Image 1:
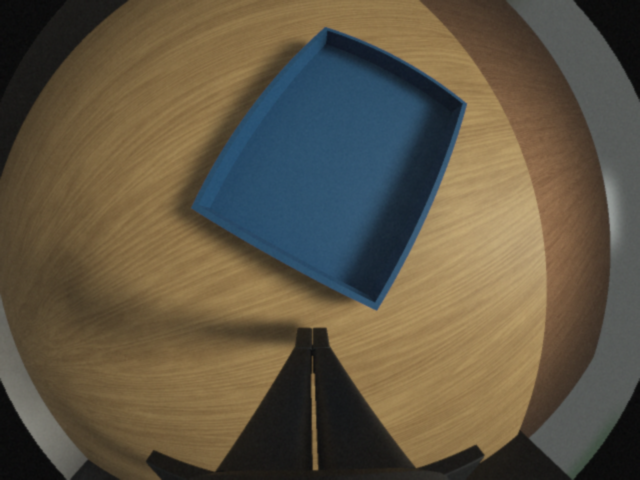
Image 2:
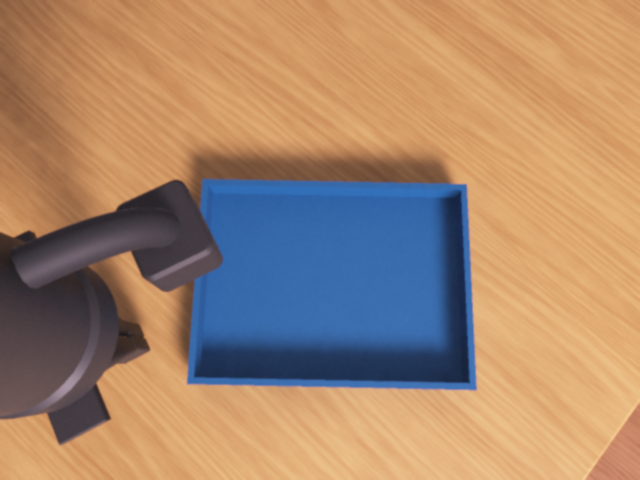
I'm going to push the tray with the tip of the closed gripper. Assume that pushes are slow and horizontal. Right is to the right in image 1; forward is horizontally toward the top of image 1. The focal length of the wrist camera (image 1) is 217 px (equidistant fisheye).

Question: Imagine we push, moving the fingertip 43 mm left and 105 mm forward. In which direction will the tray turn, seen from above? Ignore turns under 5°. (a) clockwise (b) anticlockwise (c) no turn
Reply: a

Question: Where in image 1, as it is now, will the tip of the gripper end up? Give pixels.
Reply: [243, 175]
